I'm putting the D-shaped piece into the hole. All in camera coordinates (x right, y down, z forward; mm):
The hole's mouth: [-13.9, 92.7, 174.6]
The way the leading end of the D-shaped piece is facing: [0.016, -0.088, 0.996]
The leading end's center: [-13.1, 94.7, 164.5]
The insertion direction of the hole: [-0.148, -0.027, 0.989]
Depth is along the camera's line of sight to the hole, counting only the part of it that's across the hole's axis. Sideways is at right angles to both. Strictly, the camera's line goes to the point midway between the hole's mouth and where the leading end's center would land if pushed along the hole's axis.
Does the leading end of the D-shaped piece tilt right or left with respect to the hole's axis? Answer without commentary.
Right

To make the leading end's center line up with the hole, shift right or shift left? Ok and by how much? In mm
0.9 mm right

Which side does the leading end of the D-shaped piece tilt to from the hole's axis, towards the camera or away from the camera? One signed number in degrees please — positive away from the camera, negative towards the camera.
-2.4

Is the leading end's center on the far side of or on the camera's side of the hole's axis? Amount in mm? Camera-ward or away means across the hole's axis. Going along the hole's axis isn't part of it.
1.6 mm to the far side
